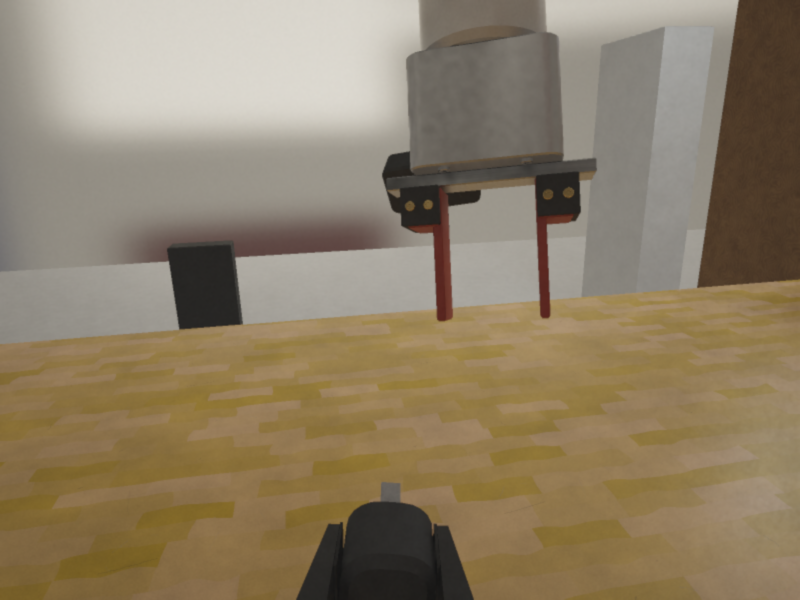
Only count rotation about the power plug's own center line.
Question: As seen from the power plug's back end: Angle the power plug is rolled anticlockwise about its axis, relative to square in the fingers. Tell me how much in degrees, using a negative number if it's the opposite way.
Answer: -4
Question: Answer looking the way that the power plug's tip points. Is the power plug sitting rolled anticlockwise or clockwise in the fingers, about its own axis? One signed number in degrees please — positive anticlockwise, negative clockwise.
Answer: -4
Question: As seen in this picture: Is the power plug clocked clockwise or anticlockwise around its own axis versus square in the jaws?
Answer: clockwise
